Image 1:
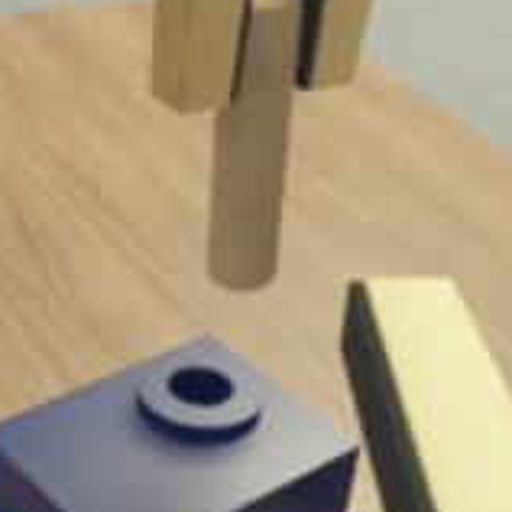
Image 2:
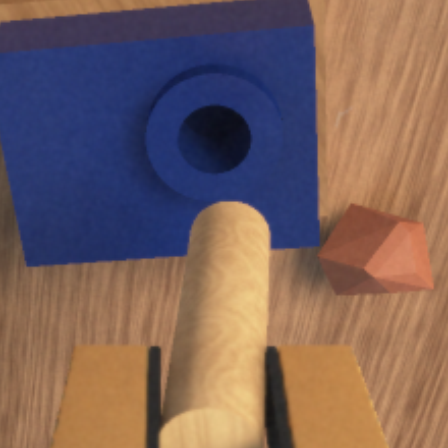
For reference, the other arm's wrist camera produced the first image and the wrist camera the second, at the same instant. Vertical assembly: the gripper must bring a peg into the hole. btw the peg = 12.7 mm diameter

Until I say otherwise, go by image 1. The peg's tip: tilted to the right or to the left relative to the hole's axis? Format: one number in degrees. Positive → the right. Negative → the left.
3
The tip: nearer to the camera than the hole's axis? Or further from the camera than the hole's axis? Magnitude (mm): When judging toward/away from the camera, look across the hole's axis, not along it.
1.7 mm nearer
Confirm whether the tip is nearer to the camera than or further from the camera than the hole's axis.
nearer
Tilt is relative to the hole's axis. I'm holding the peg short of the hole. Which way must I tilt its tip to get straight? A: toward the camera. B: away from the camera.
A
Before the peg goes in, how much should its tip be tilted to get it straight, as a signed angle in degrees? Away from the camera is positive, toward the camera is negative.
-2°
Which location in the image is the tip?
(241, 272)
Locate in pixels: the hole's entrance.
(200, 386)
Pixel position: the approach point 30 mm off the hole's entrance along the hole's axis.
(216, 252)
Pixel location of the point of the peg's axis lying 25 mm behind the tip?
(250, 148)
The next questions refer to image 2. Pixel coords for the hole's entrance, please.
(214, 140)
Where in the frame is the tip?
(230, 236)
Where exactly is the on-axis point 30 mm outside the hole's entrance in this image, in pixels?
(214, 218)
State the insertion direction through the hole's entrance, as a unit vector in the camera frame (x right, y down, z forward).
[0.04, -0.56, 0.83]
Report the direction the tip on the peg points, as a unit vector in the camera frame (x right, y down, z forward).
[0.10, -0.56, 0.82]
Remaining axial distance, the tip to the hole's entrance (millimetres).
27.6 mm
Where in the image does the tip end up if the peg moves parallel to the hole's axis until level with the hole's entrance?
(228, 163)
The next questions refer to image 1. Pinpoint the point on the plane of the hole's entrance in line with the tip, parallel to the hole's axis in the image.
(224, 394)
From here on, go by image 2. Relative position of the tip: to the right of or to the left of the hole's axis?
right
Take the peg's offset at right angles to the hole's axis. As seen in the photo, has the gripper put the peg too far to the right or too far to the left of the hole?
It has put it too far to the right.
